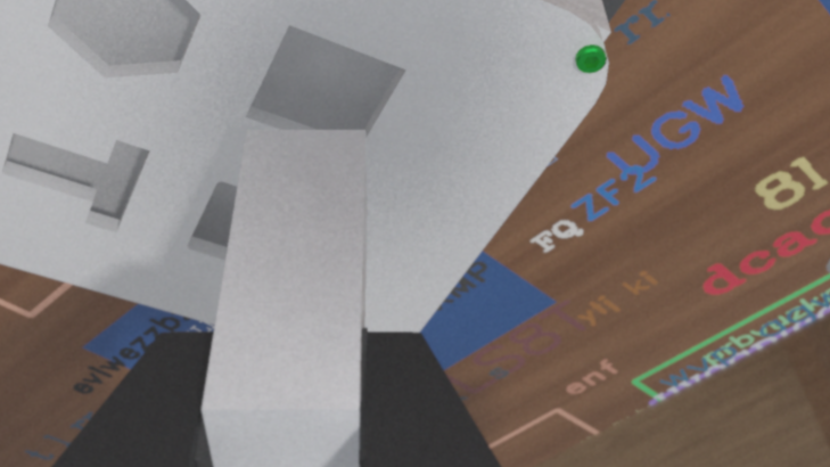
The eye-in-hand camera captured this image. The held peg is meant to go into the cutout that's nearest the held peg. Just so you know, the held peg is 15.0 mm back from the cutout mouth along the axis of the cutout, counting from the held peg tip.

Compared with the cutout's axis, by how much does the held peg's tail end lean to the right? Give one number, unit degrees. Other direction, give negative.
0
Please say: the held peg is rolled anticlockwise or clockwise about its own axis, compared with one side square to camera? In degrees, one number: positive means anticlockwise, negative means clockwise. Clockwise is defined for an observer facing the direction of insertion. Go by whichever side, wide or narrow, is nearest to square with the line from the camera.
7
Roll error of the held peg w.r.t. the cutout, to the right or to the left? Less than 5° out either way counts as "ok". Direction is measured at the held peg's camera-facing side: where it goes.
Left
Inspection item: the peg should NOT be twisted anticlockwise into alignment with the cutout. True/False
True
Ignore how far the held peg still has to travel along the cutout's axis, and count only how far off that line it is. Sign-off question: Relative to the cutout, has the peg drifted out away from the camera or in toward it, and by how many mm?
Out away from the camera, 3.4 mm
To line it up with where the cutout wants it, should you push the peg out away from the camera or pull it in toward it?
Pull in
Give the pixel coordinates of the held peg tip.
(309, 174)
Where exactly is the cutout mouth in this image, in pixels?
(324, 94)
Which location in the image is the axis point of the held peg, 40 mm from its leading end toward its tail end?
(289, 401)
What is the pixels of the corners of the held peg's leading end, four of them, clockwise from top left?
(246, 129), (365, 129), (367, 215), (257, 215)
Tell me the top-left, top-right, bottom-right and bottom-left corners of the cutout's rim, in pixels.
(289, 25), (406, 69), (355, 155), (245, 117)
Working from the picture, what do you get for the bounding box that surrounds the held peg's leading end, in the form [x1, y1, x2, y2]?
[246, 129, 367, 215]
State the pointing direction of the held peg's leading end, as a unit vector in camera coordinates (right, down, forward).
[0.00, -0.68, 0.74]
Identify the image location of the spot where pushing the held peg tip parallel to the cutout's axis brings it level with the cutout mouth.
(314, 110)
